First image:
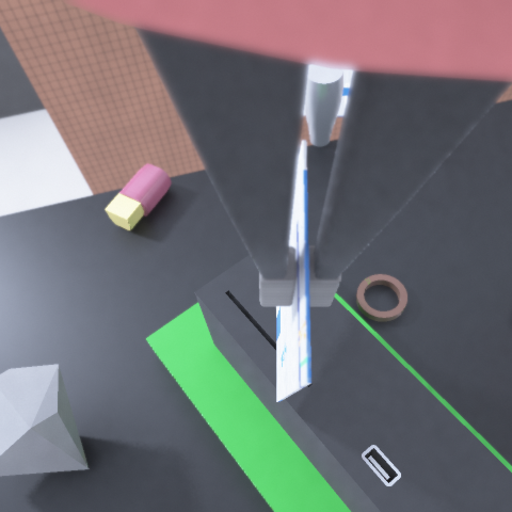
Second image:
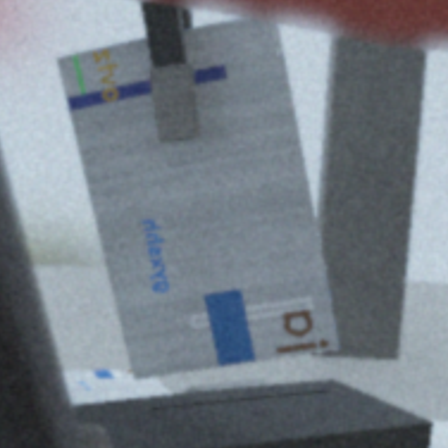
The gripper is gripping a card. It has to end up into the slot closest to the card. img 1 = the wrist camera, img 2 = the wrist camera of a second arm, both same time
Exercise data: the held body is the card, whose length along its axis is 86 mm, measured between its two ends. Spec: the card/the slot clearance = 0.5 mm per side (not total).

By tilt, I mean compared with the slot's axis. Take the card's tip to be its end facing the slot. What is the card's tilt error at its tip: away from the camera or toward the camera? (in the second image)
The tip is off by 4° away from the camera.
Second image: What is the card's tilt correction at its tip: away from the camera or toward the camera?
The tip needs 4° toward the camera.
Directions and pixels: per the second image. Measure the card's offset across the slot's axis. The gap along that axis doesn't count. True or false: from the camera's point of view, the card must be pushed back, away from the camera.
True
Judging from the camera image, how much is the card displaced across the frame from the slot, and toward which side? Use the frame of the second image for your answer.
3 mm toward the left
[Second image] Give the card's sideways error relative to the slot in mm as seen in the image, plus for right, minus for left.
-3 mm
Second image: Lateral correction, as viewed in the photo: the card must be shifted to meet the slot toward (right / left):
Right
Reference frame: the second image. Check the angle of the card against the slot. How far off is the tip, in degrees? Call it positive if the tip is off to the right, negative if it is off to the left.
+15°
